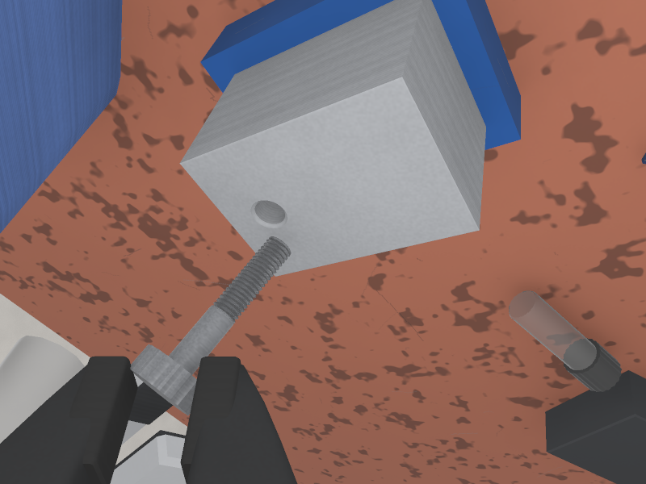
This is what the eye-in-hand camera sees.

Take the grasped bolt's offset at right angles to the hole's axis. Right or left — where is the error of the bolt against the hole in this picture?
Right
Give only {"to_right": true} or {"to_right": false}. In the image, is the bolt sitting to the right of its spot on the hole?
{"to_right": true}
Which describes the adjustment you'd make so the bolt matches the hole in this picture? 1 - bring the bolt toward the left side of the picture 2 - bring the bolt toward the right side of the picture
1
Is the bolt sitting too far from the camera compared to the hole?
Yes
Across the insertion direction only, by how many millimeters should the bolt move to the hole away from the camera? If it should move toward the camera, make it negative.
-4 mm
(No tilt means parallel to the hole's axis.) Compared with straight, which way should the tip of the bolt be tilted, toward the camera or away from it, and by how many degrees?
Away from the camera, 20°
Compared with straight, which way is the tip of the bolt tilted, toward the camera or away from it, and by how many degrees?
Toward the camera, 20°
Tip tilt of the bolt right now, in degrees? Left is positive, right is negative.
-17°
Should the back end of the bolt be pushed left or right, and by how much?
Right, 17°
